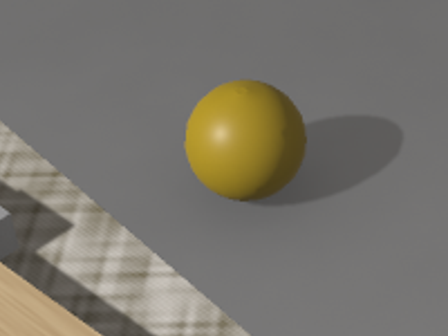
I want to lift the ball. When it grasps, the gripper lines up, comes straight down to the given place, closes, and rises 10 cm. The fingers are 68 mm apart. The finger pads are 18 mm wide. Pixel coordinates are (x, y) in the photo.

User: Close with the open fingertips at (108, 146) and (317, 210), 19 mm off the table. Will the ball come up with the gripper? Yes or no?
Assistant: No
